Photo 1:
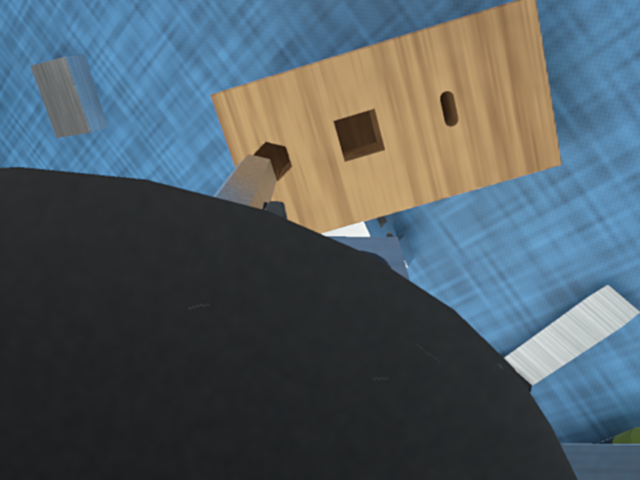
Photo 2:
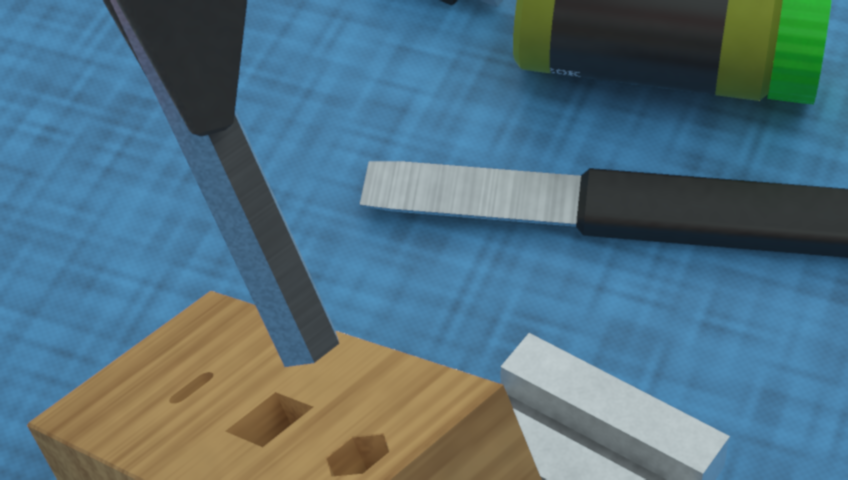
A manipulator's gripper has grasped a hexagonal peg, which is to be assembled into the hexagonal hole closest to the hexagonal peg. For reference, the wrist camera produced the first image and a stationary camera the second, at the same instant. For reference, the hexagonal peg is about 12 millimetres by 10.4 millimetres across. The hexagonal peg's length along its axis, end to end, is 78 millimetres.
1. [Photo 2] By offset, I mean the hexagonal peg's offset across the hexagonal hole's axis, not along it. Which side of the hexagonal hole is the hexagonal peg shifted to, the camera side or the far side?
The camera side, 3 mm.
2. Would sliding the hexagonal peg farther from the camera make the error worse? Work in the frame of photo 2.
No
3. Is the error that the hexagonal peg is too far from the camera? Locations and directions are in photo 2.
No
